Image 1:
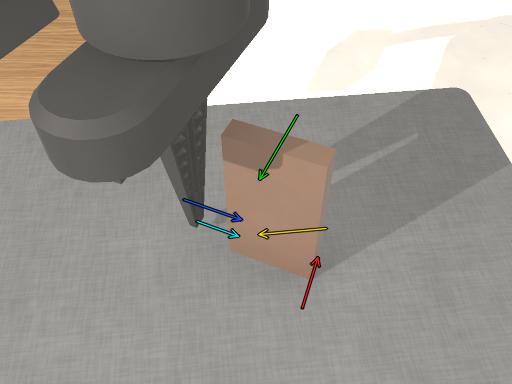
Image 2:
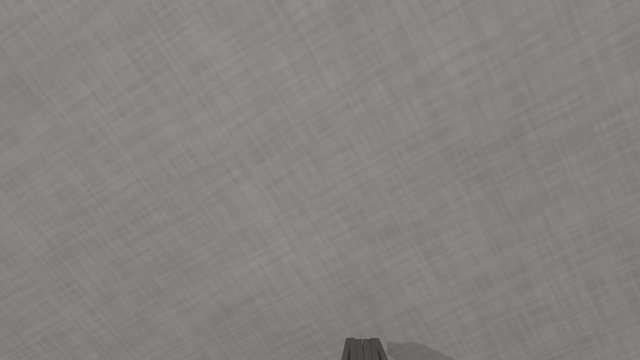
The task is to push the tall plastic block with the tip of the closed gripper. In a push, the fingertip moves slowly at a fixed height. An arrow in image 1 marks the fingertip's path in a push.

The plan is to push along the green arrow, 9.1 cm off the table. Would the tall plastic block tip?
Yes
